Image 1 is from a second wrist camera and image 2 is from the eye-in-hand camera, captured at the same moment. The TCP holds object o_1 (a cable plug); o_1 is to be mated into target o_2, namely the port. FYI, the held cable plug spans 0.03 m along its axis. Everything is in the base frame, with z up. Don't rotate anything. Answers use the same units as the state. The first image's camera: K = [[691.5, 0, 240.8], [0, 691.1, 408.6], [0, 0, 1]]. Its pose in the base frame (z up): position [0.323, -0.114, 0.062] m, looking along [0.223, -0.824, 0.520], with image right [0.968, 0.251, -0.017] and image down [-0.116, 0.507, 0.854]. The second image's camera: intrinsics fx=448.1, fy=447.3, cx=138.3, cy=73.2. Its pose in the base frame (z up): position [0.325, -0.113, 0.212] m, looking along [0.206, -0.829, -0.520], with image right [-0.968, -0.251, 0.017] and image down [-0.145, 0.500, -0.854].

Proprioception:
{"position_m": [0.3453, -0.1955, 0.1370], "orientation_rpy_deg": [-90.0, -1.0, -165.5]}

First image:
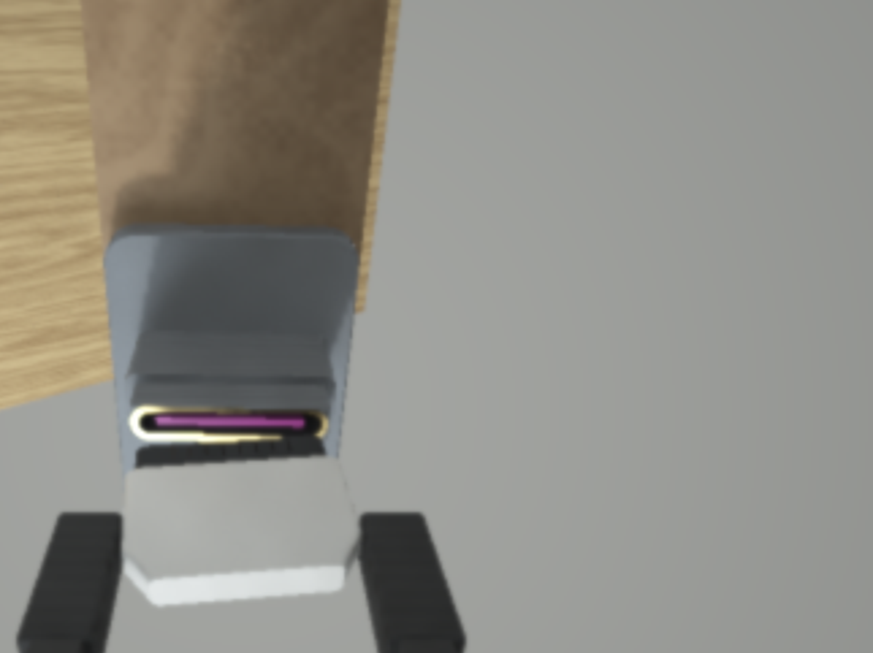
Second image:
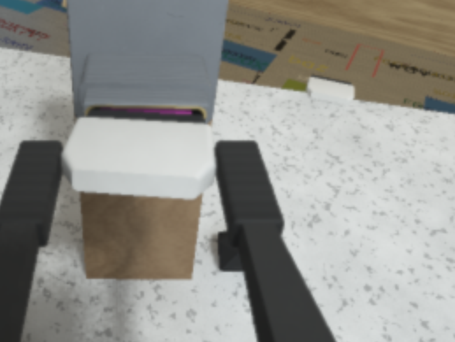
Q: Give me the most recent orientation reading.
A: [-90.0, -1.0, -165.5]
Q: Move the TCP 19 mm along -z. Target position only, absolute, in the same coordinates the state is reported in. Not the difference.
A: [0.3453, -0.1955, 0.1180]
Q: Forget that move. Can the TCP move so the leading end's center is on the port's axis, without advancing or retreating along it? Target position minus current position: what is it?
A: [-0.0001, 0.0000, -0.0022]
